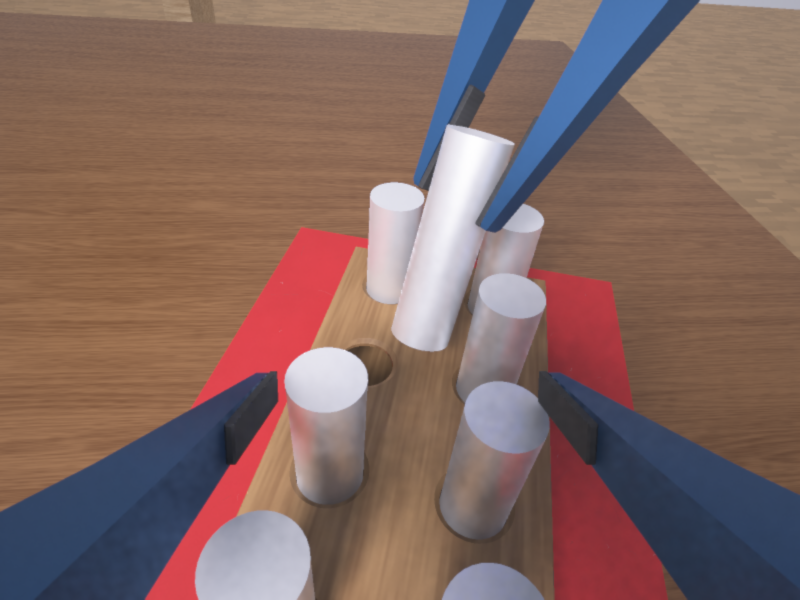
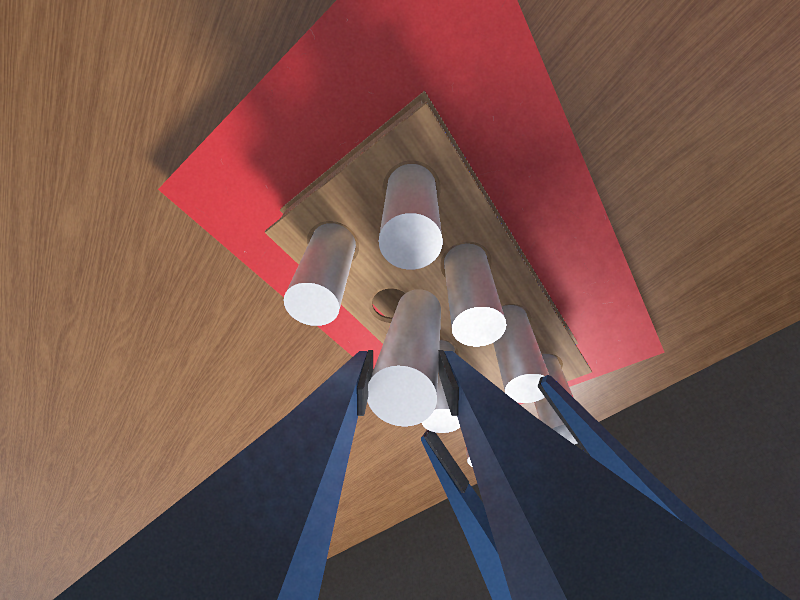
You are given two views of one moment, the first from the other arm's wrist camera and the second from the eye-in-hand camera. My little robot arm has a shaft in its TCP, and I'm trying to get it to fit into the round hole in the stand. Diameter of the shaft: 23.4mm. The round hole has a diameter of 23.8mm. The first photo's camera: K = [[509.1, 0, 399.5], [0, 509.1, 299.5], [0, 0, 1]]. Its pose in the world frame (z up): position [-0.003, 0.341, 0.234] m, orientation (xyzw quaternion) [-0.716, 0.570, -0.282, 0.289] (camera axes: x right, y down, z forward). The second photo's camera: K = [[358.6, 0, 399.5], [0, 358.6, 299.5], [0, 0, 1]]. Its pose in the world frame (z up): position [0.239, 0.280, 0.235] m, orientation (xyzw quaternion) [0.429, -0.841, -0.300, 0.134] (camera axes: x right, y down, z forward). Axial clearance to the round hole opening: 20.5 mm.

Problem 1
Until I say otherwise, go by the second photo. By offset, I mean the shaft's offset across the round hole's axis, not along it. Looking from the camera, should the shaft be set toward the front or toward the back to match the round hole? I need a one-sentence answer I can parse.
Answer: It should be set toward the back.

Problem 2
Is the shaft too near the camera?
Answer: Yes
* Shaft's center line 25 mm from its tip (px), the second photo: (415, 329)
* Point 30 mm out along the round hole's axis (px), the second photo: (388, 341)
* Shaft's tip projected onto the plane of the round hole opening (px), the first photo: (415, 368)

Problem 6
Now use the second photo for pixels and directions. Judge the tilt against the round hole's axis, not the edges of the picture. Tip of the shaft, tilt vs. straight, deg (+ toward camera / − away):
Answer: -18.4°

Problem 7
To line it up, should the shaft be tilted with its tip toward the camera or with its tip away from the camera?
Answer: Tilt it 18.4° with its tip toward the camera.
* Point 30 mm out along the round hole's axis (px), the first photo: (367, 310)
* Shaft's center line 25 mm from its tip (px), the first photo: (437, 278)
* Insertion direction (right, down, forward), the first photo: [-0.07, 0.73, 0.67]
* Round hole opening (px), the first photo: (365, 361)
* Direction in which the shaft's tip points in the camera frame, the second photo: [0.12, -0.34, 0.93]
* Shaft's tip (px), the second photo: (419, 310)
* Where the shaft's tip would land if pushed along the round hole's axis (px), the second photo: (418, 287)
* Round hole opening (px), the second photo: (391, 305)
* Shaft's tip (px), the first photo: (420, 334)

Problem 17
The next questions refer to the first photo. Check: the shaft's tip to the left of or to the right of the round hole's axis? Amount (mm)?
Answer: 21.4 mm right

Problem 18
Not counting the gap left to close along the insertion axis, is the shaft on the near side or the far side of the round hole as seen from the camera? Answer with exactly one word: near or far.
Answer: near

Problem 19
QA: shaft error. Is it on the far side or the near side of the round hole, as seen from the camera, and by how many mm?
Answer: Near side, 1.0 mm
